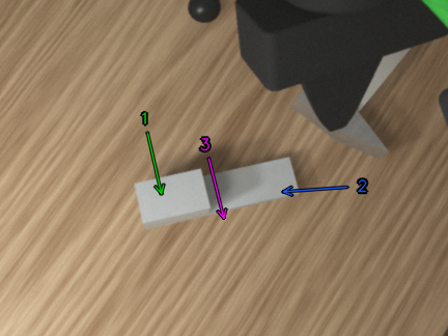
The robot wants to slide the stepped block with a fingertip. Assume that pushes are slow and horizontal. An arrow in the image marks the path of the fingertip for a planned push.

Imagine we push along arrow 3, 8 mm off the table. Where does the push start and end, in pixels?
From (208, 158) to (223, 218)

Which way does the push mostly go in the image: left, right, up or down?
down

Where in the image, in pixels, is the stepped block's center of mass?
(195, 196)

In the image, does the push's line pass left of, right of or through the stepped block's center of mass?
Right of it

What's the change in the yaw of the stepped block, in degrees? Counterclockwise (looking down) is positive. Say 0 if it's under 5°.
-40
